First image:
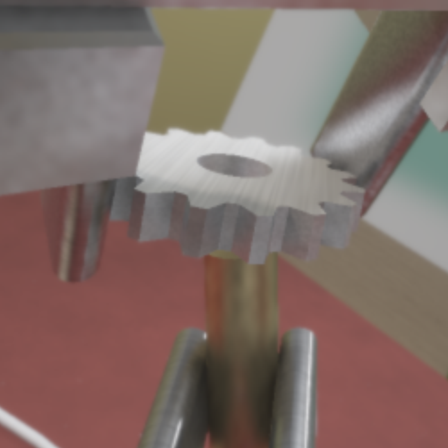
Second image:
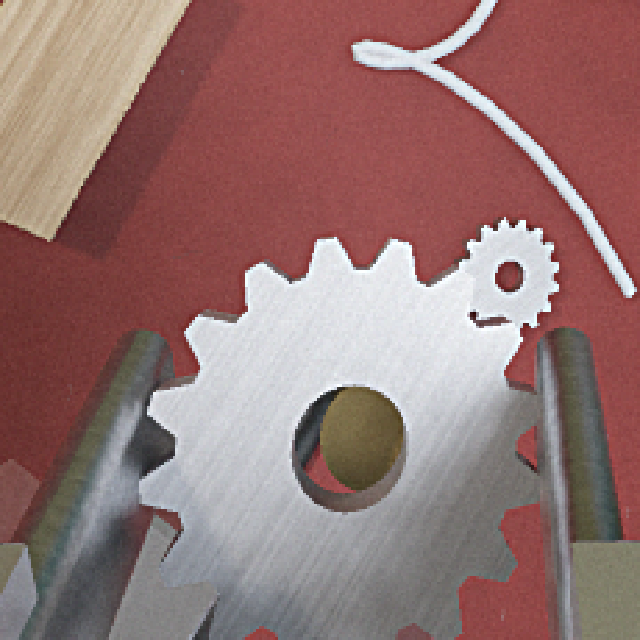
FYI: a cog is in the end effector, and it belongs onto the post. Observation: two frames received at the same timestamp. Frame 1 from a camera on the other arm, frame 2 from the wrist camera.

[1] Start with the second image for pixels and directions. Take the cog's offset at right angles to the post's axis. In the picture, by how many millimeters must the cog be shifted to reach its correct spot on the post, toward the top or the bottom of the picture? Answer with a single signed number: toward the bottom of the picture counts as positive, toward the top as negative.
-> +1.2 mm
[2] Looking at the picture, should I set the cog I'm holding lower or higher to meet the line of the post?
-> lower
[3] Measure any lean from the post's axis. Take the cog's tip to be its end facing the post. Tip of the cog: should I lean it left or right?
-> Right.
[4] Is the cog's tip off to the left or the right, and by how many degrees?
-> The left, 9°
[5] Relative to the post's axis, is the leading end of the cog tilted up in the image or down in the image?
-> up
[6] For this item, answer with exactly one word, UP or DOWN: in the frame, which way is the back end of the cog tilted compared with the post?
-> DOWN
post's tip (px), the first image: [240, 244]
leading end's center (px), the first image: [228, 203]
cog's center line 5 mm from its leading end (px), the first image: [232, 176]
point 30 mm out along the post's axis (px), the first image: [237, 78]
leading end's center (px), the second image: [349, 432]
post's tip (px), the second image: [370, 435]
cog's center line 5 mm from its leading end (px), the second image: [350, 442]
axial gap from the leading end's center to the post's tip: 7.5 mm
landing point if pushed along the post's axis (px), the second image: [357, 425]
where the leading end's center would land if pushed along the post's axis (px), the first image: [229, 244]
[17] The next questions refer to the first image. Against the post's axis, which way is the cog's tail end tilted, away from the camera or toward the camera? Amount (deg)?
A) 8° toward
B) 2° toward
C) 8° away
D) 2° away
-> B
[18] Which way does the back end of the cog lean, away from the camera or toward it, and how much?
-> Toward the camera, 2 degrees.
